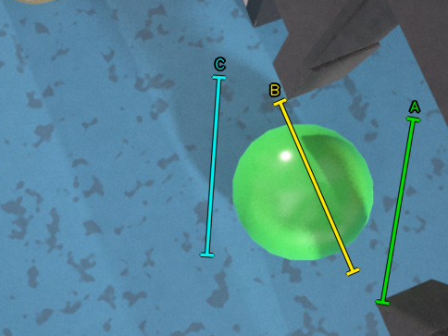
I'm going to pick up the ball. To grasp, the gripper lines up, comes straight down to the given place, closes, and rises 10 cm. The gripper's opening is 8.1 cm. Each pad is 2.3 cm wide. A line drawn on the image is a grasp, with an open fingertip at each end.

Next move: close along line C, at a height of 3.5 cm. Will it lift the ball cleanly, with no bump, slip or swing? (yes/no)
no
